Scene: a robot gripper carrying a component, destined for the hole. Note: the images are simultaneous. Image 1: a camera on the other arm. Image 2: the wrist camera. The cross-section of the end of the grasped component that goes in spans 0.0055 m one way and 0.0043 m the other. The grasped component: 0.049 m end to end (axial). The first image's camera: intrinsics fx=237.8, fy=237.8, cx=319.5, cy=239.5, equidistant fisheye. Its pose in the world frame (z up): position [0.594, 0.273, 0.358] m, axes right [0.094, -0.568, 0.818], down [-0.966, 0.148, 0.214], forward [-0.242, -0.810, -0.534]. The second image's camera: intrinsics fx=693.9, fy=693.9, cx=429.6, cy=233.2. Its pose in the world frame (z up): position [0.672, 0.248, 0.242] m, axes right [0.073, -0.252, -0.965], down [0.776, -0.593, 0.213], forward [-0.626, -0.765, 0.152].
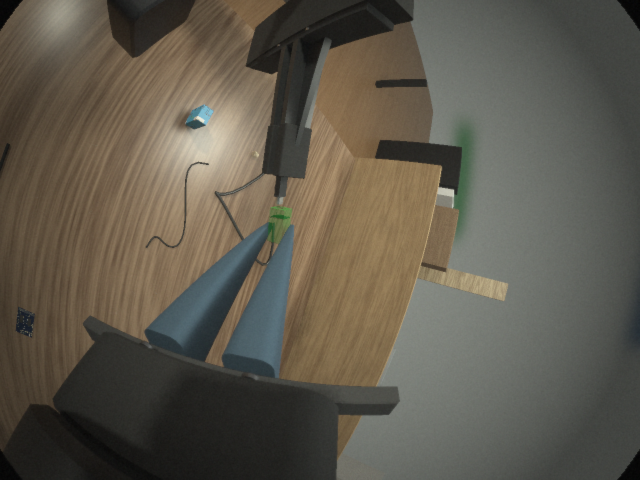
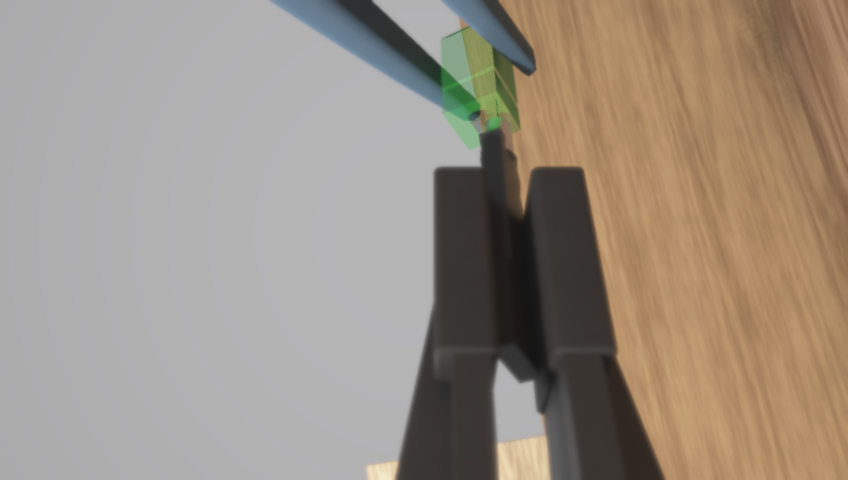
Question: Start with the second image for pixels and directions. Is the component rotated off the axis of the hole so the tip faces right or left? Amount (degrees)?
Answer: 0°

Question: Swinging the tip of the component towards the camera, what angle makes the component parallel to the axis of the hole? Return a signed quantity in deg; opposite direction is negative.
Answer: 0

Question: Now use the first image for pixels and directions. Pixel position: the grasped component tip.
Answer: [278, 203]

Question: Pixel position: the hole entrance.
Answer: [281, 208]

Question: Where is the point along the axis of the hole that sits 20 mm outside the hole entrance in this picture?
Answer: [285, 178]

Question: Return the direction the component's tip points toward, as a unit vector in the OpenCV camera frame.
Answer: [-0.15, 0.95, 0.29]

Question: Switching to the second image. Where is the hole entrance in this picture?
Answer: [482, 122]

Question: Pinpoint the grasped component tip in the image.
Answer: [496, 127]

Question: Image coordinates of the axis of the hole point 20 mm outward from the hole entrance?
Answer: [488, 202]

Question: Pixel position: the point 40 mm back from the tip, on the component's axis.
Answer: [512, 310]

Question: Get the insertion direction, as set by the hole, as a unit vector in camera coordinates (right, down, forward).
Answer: [-0.01, -0.79, 0.61]

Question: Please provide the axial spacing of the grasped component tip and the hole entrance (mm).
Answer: 2.3 mm

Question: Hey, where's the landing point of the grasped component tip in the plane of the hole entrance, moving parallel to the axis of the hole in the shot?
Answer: [495, 118]

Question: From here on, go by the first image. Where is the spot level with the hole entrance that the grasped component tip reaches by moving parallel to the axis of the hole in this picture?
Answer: [278, 207]

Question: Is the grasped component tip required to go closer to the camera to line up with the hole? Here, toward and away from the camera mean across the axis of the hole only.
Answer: yes

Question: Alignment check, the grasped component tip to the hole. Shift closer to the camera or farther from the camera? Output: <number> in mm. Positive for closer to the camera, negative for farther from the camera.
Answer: 1.7
